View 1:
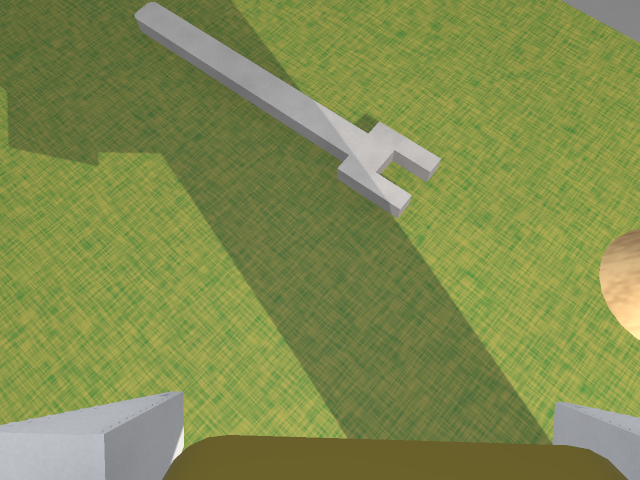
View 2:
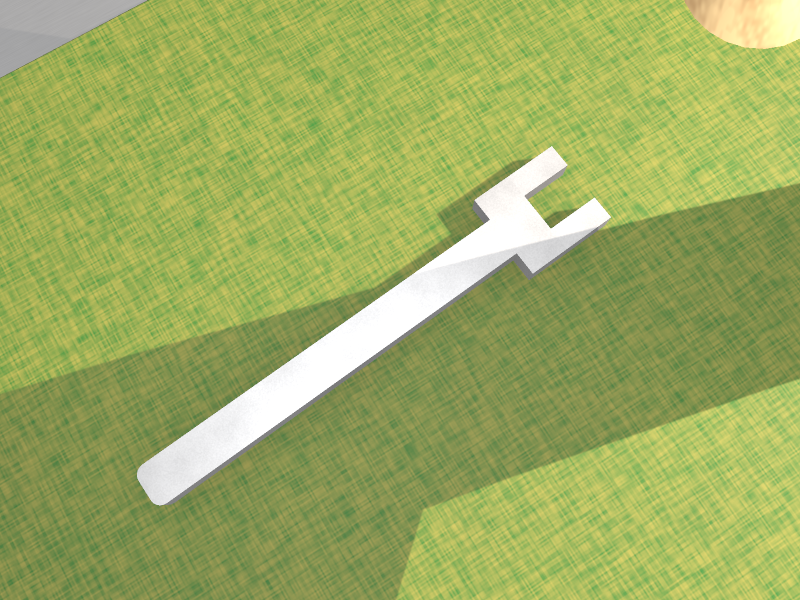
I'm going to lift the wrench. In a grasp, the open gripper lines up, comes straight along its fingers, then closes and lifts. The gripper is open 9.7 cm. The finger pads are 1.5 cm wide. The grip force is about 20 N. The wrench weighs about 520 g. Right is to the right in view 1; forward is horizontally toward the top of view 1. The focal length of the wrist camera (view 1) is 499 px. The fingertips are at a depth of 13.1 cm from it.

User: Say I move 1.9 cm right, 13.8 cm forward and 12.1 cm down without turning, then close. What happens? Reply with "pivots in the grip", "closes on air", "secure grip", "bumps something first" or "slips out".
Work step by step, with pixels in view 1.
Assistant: Open fingertips: (294, 190) and (456, 193)
Their height above the table: 1.3 cm
Way in: clear.
The fingers overlap it by 0.3 cm from their tips.
They meet a corner or a slope.
That's too steep for friction to hold.
Answer: slips out

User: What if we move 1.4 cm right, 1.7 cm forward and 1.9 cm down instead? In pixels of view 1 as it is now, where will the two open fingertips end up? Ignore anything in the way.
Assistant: (250, 365) and (563, 373)

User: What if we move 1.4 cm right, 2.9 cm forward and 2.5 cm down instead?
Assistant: (255, 331) and (548, 339)
